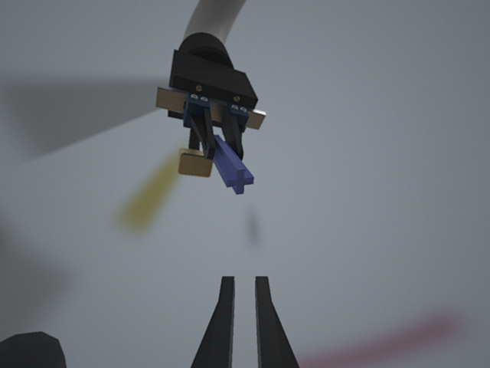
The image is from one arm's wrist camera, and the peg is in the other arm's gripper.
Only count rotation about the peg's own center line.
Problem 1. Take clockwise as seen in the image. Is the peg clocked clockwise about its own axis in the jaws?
No
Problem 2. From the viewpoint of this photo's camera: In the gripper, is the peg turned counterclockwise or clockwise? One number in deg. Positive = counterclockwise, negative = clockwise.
14
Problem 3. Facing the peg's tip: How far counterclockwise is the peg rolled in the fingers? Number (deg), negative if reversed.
14
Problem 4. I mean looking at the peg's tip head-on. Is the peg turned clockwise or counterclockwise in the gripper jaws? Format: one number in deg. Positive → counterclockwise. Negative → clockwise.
14
